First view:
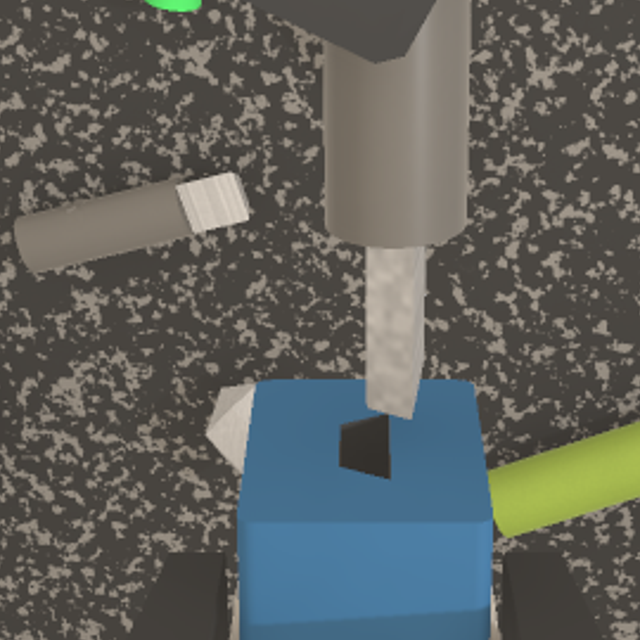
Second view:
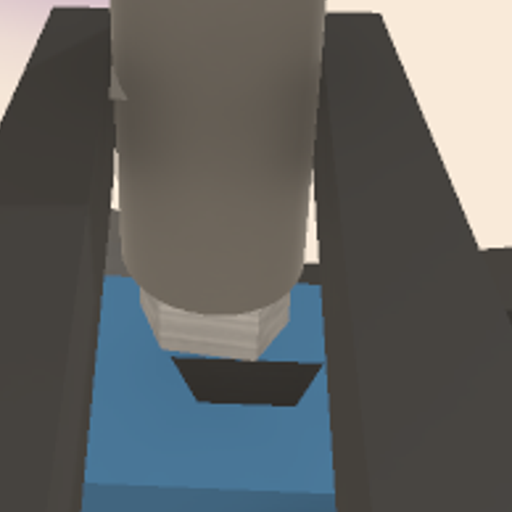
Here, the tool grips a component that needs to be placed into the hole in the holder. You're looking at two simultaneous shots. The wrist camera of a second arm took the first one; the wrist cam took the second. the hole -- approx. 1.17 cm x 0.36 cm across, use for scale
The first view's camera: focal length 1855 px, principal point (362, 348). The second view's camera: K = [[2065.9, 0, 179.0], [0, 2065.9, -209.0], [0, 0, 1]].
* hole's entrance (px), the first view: (364, 445)
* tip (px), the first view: (395, 391)
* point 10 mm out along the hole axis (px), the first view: (364, 311)
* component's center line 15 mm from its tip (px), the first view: (396, 188)
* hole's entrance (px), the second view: (247, 382)
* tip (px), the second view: (211, 335)
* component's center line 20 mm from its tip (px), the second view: (213, 196)
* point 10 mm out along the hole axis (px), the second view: (253, 318)
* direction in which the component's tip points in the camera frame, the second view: [0.00, 0.67, 0.74]
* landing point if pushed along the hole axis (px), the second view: (209, 353)
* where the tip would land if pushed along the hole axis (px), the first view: (394, 429)
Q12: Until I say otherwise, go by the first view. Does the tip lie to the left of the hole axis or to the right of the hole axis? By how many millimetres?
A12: right, 2.1 mm
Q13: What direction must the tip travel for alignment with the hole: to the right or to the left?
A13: left
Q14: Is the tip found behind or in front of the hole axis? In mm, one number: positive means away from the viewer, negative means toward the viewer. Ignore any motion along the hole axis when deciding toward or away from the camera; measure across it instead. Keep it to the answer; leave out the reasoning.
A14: 2.9
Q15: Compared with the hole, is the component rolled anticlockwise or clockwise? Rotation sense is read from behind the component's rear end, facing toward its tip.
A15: clockwise
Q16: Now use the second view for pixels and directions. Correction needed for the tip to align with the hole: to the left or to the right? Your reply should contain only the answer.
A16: right
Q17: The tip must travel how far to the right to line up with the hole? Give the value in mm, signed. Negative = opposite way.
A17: 3.0
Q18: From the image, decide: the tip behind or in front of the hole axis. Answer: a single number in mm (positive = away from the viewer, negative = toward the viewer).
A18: 2.0
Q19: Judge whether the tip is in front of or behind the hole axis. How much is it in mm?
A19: behind, 2.0 mm
